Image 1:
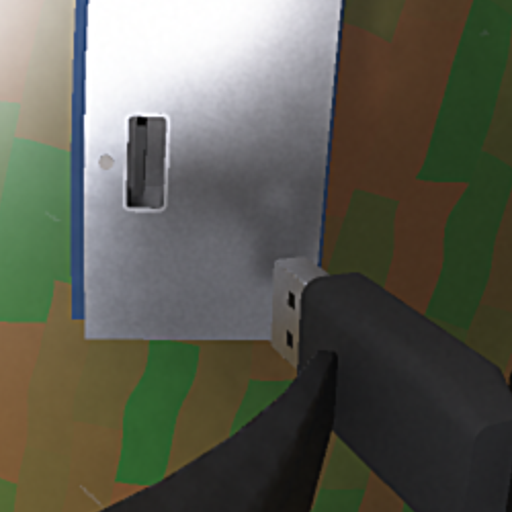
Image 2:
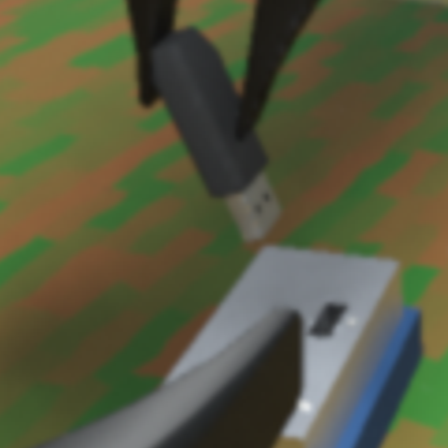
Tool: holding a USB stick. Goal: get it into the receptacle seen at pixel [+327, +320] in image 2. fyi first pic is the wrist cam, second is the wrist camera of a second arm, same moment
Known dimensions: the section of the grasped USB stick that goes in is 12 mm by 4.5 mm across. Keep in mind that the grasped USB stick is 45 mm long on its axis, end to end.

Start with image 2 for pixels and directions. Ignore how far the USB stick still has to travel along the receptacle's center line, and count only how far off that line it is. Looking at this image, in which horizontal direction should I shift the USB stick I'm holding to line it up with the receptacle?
To the right.

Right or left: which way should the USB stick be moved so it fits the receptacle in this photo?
right

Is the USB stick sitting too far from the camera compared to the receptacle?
Yes

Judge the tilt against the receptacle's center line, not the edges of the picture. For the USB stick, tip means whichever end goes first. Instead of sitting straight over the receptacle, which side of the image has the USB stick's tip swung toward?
Right

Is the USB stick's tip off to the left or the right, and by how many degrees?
The right, 16°

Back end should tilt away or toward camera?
toward

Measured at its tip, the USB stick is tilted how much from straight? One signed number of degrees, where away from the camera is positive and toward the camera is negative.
-8°

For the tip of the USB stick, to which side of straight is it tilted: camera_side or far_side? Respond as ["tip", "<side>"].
["tip", "camera_side"]
